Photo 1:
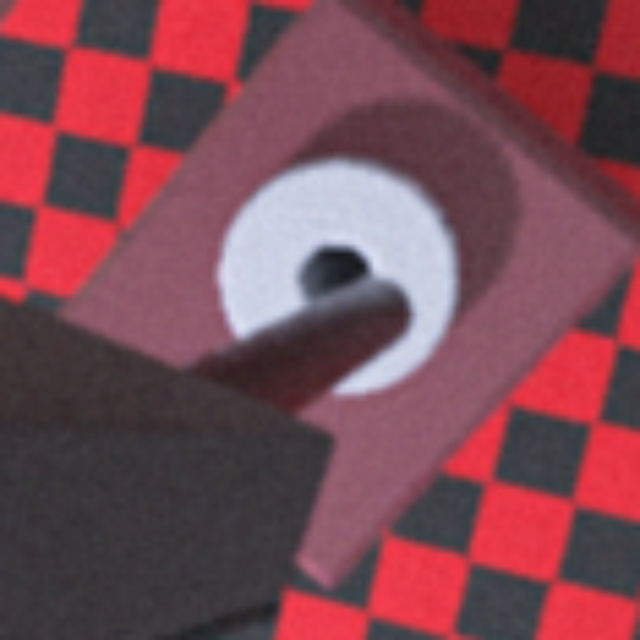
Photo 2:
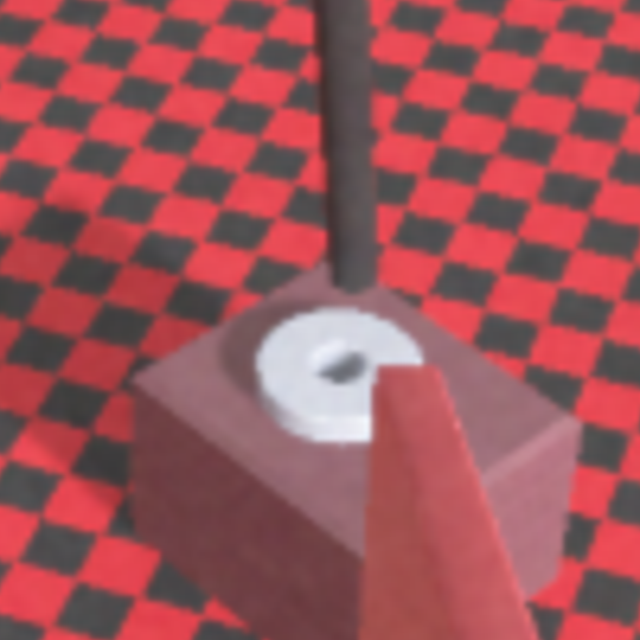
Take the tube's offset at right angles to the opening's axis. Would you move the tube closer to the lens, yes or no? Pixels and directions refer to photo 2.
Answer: Yes

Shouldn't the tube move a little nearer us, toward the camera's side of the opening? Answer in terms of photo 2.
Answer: Yes

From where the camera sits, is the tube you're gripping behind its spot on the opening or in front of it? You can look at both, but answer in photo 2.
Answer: Behind

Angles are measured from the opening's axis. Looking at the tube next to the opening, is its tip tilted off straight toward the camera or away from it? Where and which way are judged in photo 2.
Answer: Its tip is tilted off away from the camera.

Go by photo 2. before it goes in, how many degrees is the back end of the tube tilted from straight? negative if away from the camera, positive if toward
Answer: +7°

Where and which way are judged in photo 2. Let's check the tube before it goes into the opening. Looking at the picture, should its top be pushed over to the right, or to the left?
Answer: Right

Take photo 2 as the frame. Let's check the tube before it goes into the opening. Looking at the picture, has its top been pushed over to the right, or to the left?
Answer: Left

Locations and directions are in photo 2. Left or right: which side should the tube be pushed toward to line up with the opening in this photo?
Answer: left

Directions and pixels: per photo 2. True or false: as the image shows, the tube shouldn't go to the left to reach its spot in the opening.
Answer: False
